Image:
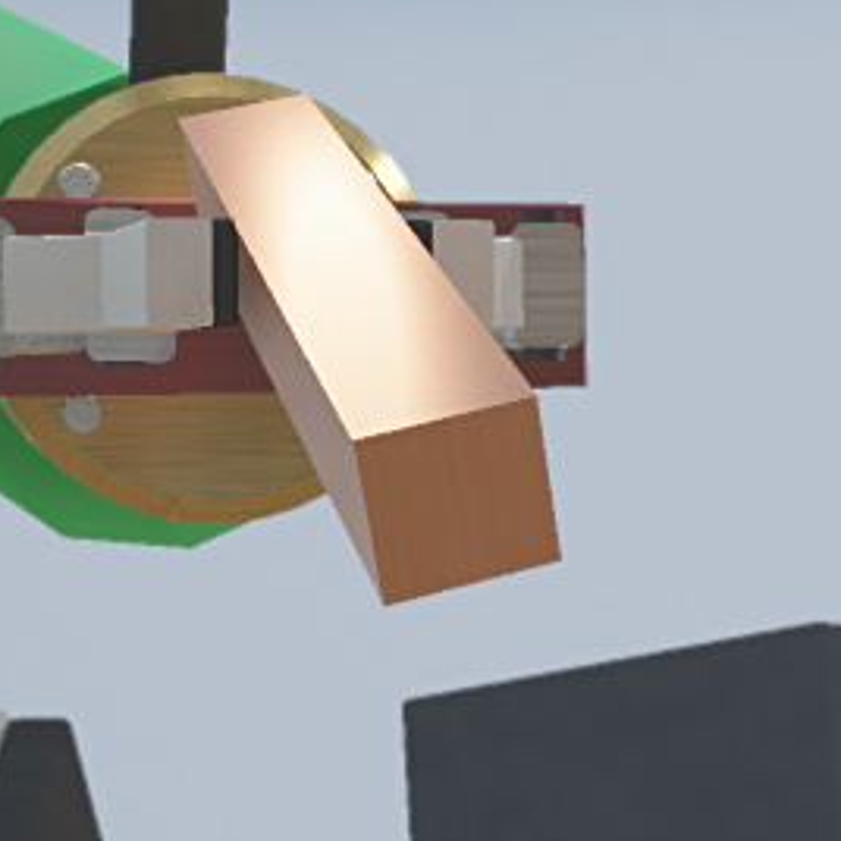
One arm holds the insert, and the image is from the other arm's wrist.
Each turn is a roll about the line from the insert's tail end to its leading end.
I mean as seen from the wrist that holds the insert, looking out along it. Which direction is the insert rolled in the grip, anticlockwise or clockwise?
clockwise
